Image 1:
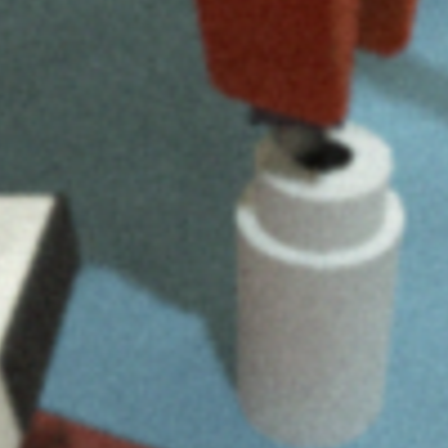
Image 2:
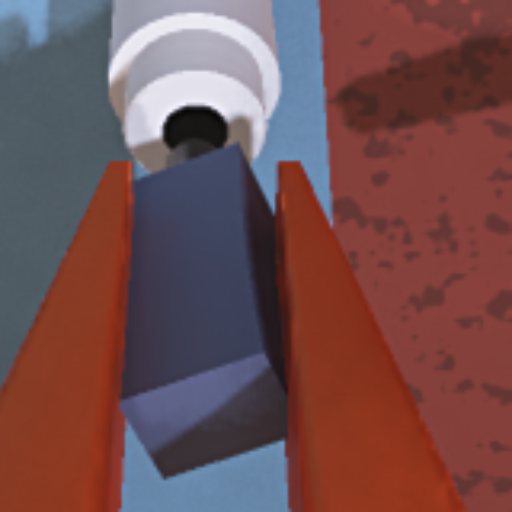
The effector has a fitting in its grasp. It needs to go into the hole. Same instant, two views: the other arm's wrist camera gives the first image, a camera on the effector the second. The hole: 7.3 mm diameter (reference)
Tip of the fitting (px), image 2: (194, 157)
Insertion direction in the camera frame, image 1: [-0.08, 0.82, 0.56]
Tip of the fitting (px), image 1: (297, 144)
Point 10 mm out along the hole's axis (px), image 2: (196, 193)
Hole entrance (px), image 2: (195, 131)
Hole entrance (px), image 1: (323, 154)

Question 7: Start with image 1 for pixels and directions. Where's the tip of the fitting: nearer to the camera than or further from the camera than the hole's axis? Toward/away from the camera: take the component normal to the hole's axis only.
Further

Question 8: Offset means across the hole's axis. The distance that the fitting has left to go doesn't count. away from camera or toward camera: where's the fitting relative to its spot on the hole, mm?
away from camera, 1.5 mm
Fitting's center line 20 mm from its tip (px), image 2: (203, 286)

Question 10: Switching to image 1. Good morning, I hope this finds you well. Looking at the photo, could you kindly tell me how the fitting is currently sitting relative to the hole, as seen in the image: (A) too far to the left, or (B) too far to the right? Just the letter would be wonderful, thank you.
A

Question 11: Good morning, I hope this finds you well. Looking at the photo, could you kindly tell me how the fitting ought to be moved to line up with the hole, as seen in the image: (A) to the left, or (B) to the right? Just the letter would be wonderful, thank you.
B
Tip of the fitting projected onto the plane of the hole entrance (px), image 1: (297, 145)
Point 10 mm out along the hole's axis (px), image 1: (327, 79)
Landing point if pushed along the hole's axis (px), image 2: (194, 155)

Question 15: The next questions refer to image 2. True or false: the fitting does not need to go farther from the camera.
True
